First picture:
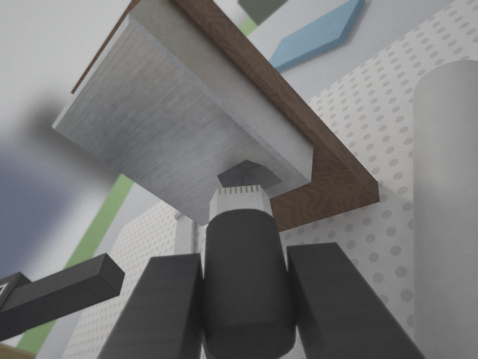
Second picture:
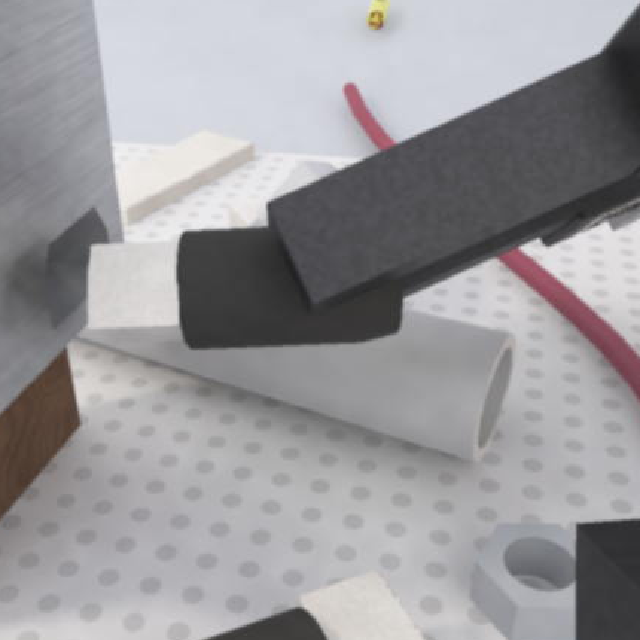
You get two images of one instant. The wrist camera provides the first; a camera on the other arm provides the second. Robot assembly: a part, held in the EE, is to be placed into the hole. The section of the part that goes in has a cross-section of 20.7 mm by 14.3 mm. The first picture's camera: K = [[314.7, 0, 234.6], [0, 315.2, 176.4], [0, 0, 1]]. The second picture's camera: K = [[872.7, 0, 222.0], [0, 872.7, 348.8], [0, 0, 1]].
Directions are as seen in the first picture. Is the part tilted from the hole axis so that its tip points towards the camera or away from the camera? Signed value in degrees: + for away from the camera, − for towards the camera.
+18

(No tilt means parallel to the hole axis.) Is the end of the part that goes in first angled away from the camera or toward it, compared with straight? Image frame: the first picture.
away

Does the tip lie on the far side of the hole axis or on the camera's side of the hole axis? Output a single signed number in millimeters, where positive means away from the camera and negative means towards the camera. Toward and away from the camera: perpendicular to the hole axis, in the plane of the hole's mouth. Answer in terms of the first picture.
+5.1

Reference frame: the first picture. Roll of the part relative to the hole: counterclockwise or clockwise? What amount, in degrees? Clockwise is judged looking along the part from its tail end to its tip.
Clockwise, 40 degrees

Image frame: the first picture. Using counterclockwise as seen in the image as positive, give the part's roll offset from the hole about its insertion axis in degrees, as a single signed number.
-40

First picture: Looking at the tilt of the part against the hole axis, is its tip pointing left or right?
Left
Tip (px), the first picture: [239, 202]
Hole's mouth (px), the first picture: [245, 180]
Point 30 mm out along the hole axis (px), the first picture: [227, 257]
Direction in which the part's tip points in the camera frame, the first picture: [-0.04, -0.56, 0.82]
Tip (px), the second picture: [100, 295]
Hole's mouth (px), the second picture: [78, 263]
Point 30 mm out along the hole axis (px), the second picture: [236, 290]
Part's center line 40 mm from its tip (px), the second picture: [335, 284]
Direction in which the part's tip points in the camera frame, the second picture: [-1.00, 0.04, 0.07]
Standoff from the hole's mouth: 6.5 mm
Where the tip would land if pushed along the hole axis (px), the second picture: [68, 289]
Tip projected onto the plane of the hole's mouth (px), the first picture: [243, 188]
